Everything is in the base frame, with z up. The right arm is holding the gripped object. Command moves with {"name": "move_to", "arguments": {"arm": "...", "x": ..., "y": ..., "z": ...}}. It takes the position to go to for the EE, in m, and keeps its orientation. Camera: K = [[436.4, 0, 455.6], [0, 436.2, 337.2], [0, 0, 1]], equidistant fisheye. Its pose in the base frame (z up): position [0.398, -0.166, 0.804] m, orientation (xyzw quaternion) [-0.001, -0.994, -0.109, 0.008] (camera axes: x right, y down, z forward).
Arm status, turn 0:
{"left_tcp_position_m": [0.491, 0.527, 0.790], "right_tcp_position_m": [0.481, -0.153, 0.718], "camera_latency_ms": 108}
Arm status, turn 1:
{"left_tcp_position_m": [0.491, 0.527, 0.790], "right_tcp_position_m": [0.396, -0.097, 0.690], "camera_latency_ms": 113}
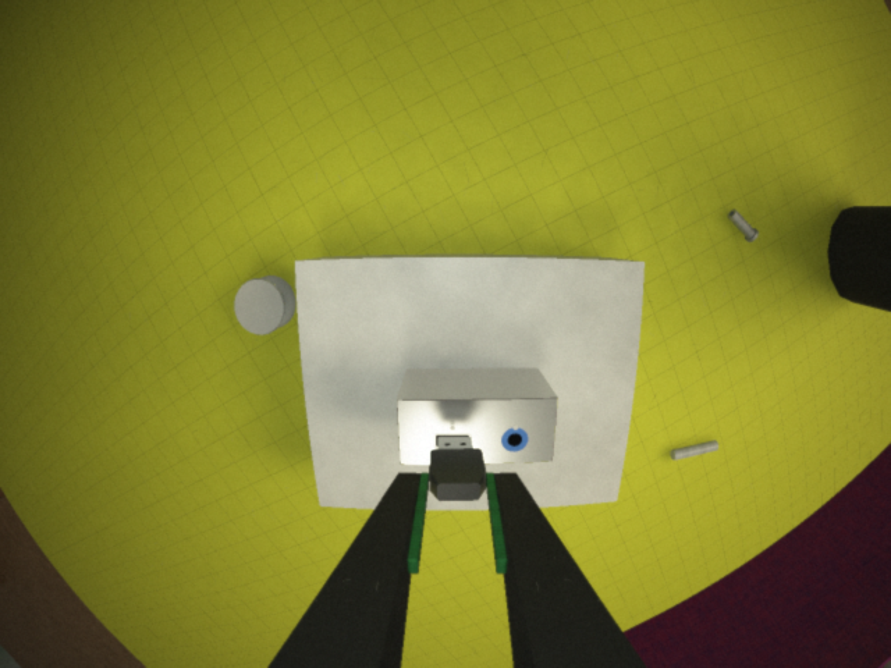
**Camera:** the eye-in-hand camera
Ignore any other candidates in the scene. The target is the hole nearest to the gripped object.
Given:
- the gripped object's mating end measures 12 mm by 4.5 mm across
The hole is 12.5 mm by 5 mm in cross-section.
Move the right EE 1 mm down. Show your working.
Now at [0.396, -0.097, 0.690]
Move by [0.000, 0.000, -0.001]
x: 0.396 + 0.000 = 0.396
y: -0.097 + 0.000 = -0.097
z: 0.690 - 0.001 = 0.689
Final answer: {"name": "move_to", "arguments": {"arm": "right", "x": 0.396, "y": -0.097, "z": 0.689}}
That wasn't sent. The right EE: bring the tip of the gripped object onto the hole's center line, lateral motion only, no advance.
{"name": "move_to", "arguments": {"arm": "right", "x": 0.397, "y": -0.093, "z": 0.690}}
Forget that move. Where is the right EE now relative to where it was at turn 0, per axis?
[-0.085, 0.056, -0.028]
